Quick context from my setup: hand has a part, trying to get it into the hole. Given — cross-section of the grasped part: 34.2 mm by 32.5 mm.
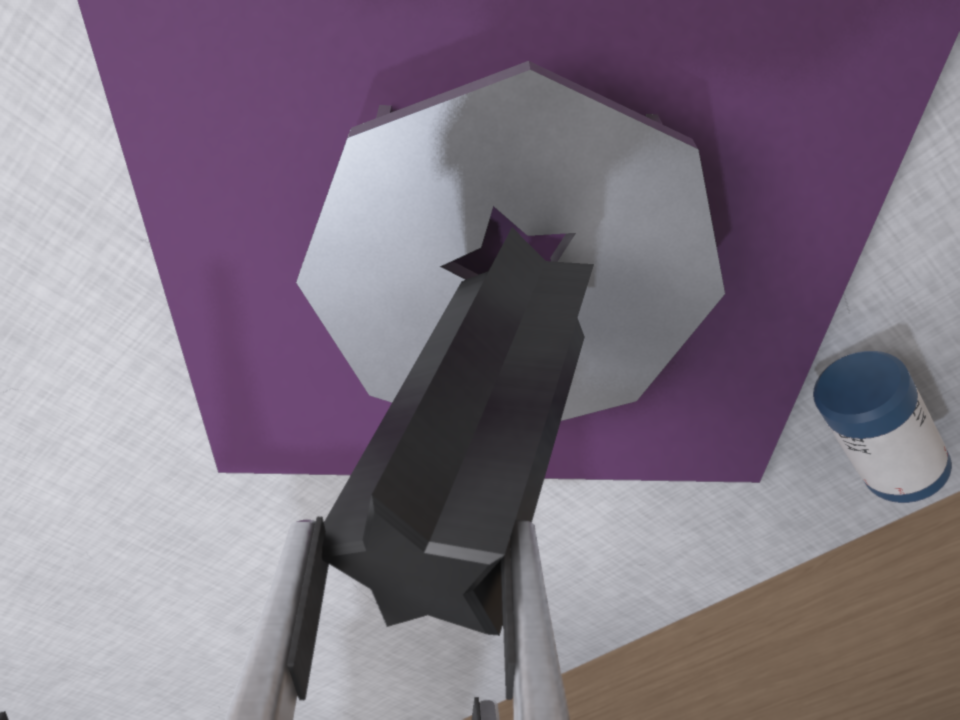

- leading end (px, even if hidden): (532, 289)
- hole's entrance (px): (512, 268)
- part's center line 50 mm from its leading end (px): (477, 421)
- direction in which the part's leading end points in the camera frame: [0.27, -0.59, 0.76]
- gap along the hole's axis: 9 mm
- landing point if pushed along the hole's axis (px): (529, 269)
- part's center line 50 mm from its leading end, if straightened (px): (547, 436)
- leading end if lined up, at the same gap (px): (513, 289)
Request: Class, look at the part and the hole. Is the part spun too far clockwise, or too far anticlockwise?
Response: anticlockwise
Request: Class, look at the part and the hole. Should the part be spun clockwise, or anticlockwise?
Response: clockwise
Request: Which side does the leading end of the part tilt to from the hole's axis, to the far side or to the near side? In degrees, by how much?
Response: far side, 4.8°
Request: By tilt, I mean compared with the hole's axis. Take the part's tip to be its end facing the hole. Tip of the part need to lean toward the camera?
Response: Yes
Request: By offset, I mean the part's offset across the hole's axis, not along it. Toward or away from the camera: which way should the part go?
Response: Toward the camera
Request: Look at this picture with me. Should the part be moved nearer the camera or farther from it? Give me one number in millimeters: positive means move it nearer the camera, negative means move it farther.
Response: +1 mm
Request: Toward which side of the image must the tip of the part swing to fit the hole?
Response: Left
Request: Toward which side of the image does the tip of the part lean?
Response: Right
